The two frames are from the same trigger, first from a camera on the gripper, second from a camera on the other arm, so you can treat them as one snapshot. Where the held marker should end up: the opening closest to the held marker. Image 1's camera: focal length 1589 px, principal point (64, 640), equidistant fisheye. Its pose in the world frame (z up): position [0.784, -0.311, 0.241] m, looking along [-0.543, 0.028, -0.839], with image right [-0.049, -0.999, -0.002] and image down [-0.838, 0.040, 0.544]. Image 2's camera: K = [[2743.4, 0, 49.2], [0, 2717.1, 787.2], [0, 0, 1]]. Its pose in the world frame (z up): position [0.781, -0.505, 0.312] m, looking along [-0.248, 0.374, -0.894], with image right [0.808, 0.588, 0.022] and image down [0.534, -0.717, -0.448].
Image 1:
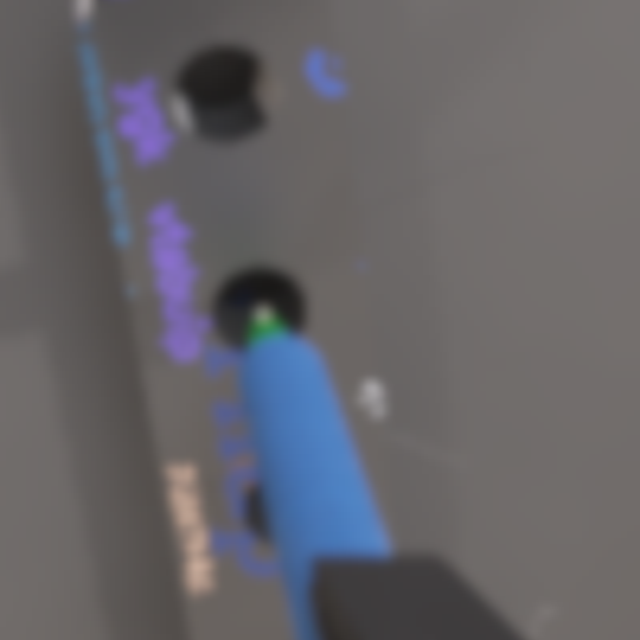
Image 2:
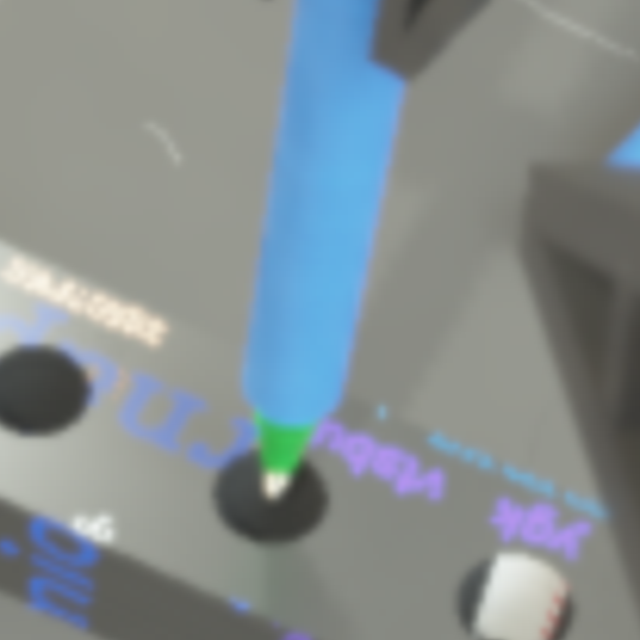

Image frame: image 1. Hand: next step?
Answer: It's lined up and straight, so slide it straight in.
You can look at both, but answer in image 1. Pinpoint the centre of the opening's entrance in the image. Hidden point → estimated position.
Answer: (259, 312)
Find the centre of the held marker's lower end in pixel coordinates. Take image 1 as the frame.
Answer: (260, 313)
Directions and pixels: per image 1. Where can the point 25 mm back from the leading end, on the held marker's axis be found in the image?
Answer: (281, 382)
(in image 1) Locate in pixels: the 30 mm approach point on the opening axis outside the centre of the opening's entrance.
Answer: (284, 395)
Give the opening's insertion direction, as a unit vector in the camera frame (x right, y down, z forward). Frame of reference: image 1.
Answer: [0.00, -0.54, 0.84]
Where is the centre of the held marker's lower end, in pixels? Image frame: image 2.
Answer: (273, 491)
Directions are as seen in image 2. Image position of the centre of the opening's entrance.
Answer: (270, 496)
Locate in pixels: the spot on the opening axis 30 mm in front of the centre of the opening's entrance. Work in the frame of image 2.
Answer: (295, 355)
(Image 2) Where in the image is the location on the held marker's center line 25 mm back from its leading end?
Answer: (293, 375)
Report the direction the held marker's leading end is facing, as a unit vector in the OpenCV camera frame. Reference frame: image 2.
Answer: [-0.02, 0.45, 0.89]
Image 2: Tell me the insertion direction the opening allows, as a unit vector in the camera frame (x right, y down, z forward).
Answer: [-0.02, 0.45, 0.89]
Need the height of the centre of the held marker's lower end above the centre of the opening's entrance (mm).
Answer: 1.4
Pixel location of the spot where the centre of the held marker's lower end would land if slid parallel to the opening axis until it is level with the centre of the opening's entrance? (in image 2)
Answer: (272, 497)
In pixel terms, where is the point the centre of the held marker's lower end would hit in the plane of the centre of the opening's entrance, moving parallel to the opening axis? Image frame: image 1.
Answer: (259, 310)
